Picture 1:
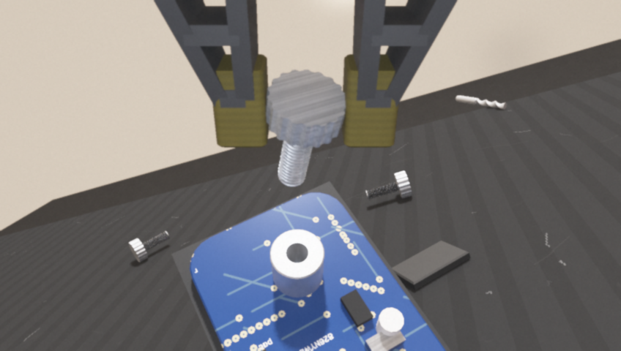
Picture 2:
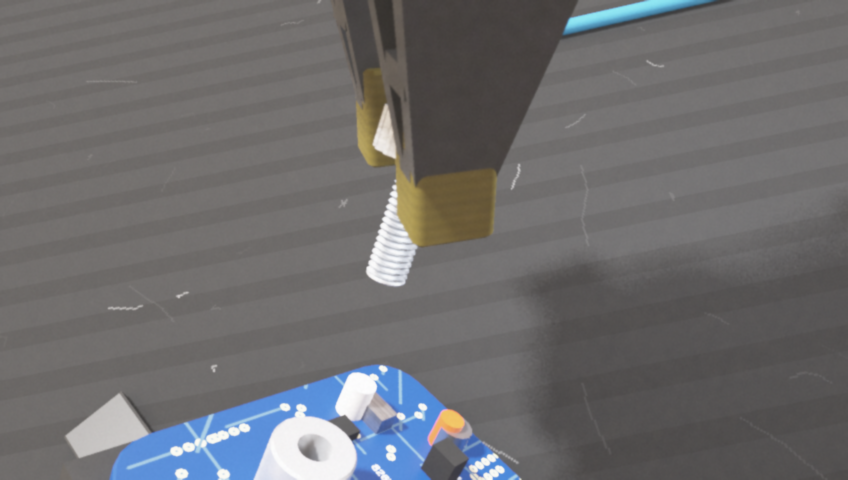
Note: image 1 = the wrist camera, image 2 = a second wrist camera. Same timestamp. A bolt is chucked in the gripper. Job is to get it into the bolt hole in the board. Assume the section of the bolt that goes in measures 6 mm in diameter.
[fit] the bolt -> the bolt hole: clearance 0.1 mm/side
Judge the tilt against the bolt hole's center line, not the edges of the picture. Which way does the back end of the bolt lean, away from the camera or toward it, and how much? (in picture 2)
Away from the camera, 7 degrees.
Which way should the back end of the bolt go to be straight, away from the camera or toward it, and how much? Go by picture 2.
Toward the camera, 7 degrees.
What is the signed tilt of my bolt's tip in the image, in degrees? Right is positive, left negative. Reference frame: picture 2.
5°
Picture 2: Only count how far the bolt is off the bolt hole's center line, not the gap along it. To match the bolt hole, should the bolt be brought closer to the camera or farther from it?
Farther
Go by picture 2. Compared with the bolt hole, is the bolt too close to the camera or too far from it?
Too close
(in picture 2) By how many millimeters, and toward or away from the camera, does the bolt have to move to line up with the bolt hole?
1.1 mm away from the camera.
